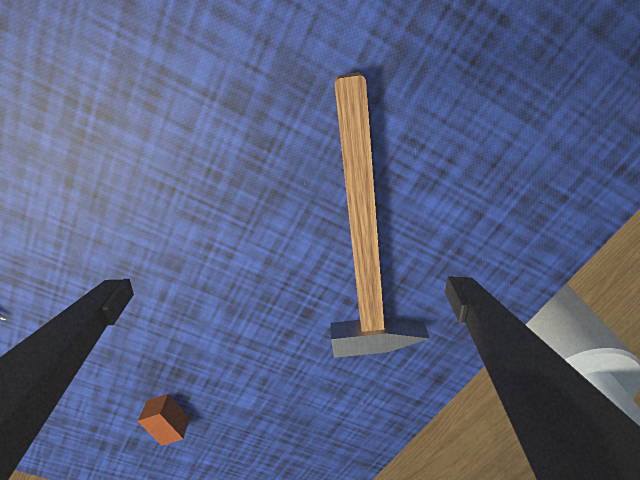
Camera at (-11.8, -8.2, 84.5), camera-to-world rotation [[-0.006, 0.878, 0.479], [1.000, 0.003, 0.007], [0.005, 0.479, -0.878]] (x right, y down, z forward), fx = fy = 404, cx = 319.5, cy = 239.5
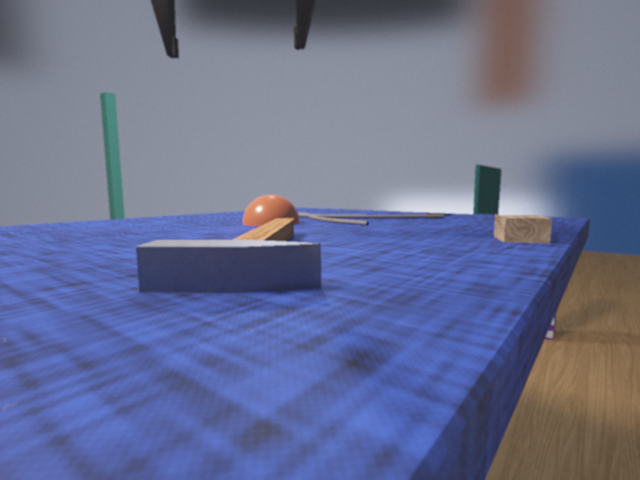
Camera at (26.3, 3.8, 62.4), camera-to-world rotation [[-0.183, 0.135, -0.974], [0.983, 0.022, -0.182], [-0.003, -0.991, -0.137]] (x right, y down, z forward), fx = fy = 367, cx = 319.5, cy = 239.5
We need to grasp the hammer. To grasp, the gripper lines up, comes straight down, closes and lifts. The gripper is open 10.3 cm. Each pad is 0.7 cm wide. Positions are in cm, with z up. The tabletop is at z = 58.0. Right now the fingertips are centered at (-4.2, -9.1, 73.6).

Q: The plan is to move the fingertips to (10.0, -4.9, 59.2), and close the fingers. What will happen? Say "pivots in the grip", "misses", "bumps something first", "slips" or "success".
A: success

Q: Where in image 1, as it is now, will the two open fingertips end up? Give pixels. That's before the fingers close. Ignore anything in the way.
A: (293, 327) and (420, 326)

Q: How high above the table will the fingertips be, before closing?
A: 1.2 cm
